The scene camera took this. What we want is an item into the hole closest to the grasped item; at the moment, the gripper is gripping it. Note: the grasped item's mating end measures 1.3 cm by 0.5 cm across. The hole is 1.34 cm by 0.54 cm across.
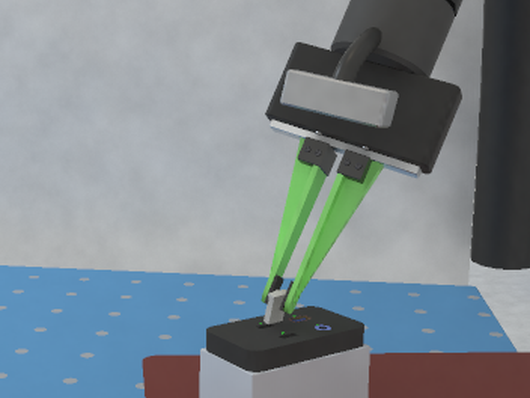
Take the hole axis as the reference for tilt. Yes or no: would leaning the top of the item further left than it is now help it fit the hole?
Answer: yes

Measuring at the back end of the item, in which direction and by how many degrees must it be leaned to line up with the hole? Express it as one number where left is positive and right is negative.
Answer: +10°

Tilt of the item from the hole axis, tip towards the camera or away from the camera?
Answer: away

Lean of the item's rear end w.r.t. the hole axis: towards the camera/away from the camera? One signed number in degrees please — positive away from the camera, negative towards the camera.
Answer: -14

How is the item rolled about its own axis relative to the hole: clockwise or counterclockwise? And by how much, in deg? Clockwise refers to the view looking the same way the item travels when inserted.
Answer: Hard to tell from this view: somewhere between 14° clockwise and 23° counterclockwise. A closer look or another angle would help.

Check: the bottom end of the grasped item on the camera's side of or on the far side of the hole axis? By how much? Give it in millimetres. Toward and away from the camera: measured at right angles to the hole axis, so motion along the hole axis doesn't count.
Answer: Hard to tell from this view: probably between 9.0 mm to the camera's side and 5.0 mm to the far side. I'd look again from closer, or from another side.

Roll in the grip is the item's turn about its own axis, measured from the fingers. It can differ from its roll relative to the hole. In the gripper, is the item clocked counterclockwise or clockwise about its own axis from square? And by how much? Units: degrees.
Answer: Can't tell exactly from this view: somewhere between 35° clockwise and 2° counterclockwise. A closer look or another angle would help.
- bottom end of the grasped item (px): [272, 321]
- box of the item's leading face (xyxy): [263, 317, 282, 325]
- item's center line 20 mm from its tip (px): [278, 296]
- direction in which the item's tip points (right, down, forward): [-0.11, 0.89, 0.44]
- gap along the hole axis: 2.9 mm
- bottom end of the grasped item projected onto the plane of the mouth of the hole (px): [272, 325]
